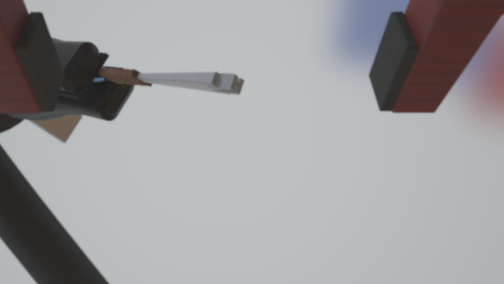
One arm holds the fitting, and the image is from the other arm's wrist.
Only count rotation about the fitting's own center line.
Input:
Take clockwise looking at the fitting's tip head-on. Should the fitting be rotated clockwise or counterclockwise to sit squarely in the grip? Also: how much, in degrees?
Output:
clockwise, 13°

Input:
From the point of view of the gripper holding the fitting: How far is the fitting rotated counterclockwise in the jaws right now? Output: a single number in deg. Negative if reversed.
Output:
-13

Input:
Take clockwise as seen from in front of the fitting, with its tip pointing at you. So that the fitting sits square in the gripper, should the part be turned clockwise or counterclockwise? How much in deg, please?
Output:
clockwise, 13°
